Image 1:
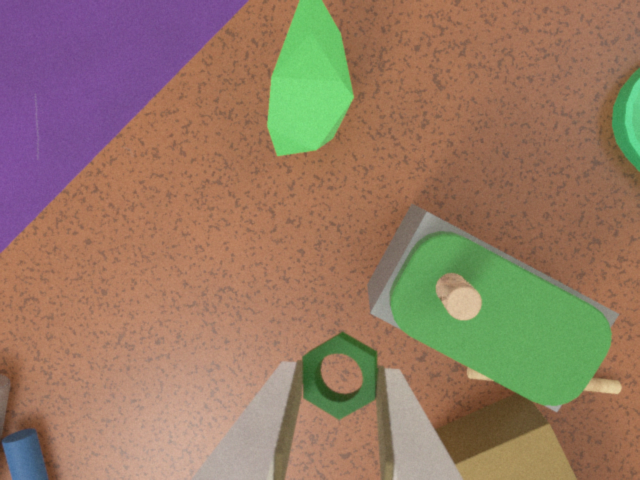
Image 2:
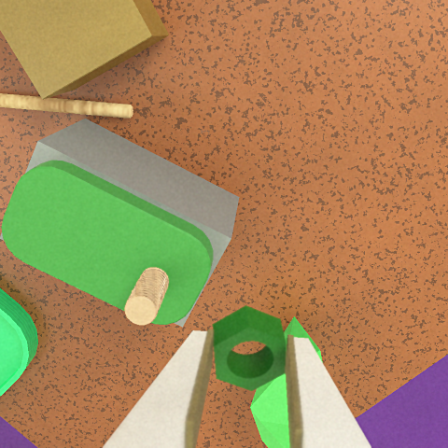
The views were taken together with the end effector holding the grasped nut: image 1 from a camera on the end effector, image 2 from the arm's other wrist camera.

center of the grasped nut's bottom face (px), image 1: (343, 370)
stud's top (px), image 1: (464, 303)
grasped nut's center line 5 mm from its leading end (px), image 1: (340, 374)
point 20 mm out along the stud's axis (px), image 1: (479, 322)
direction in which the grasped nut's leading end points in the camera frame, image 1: [0.18, 0.00, 0.98]
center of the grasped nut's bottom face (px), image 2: (247, 336)
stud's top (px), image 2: (140, 311)
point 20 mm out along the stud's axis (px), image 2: (124, 346)
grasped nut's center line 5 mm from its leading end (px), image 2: (248, 350)
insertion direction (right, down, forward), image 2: [0.07, -0.32, 0.94]
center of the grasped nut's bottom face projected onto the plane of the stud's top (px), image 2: (251, 283)
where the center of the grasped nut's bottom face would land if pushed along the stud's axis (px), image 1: (345, 335)
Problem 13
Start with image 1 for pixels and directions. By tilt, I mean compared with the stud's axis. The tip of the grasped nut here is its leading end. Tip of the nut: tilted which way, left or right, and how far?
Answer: 4° to the right
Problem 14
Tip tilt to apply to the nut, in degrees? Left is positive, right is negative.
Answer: +4°
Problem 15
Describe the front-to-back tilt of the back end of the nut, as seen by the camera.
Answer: Leaning toward the camera
